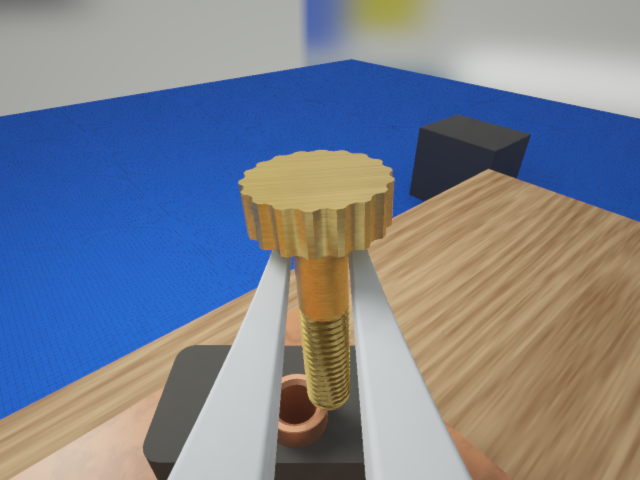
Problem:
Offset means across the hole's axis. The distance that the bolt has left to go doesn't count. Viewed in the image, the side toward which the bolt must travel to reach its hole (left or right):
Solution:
Left

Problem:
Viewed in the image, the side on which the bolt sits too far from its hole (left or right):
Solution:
Right

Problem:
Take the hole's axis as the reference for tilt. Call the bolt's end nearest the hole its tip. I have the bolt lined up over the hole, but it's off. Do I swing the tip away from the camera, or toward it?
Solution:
Away from the camera.

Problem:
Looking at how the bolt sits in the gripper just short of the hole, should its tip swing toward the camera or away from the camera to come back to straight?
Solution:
Its tip should swing 3.0° away from the camera.

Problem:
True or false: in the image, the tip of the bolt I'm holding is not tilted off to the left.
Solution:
True

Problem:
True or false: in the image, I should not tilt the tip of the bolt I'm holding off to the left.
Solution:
False
